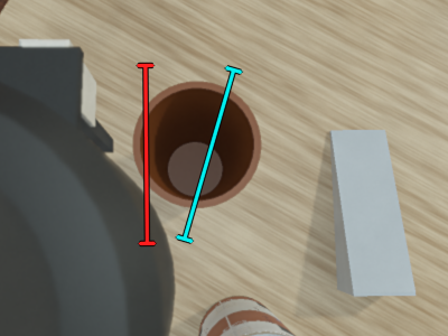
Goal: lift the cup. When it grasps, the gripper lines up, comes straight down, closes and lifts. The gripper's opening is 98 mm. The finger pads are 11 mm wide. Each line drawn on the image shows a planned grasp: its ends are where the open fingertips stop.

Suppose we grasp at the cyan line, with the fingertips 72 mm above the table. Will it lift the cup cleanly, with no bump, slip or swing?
Yes
